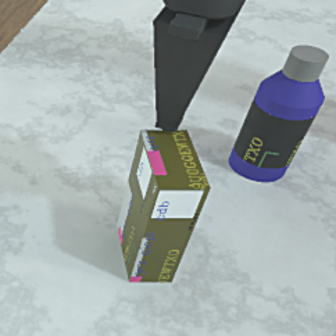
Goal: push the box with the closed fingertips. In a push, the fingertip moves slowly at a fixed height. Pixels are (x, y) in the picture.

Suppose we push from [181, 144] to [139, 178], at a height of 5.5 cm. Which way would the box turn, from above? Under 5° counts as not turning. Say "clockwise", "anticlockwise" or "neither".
anticlockwise
